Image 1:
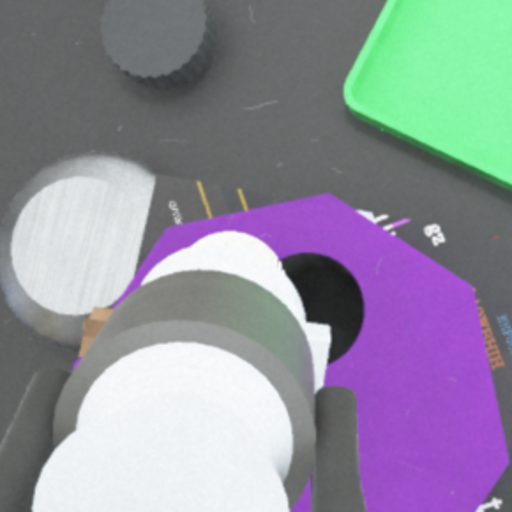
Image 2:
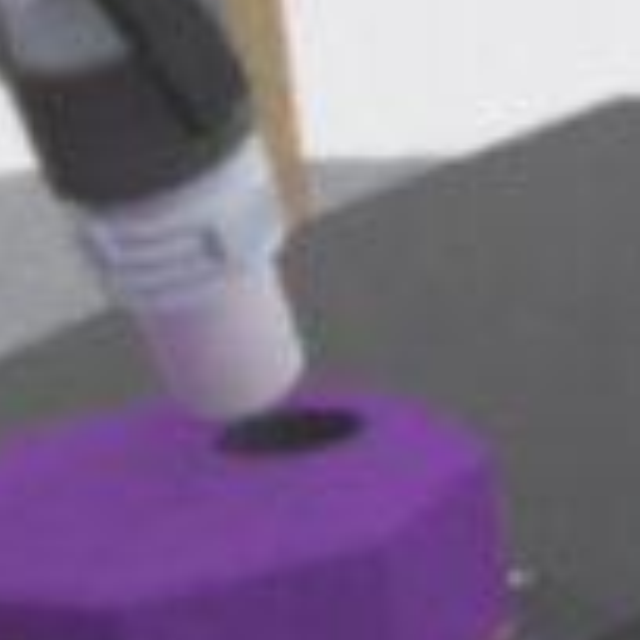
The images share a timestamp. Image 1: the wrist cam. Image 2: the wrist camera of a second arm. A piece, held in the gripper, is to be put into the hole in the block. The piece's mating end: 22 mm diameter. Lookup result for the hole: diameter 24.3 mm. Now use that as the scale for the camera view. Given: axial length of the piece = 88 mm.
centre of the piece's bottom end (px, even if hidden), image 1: [231, 283]
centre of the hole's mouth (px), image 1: [306, 310]
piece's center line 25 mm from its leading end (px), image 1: [219, 324]
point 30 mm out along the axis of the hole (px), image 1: [278, 297]
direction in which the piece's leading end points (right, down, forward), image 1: [-0.03, -0.29, 0.96]
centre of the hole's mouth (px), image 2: [290, 431]
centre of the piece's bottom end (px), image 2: [236, 375]
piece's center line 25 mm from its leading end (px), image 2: [192, 256]
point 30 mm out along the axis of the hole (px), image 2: [263, 245]
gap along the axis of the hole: 7 mm
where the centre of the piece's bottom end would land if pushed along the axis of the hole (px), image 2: [242, 414]
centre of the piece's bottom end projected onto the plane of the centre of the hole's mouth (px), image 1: [239, 286]

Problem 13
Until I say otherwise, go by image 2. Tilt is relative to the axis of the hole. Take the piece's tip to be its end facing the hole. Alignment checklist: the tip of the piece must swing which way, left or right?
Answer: left

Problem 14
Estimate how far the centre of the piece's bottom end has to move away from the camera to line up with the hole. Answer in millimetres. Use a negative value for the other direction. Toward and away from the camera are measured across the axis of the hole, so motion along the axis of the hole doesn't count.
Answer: -13

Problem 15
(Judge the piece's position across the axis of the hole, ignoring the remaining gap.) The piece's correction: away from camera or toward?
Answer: Toward the camera.

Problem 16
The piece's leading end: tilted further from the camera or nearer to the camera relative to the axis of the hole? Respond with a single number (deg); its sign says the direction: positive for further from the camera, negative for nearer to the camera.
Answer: 23.0
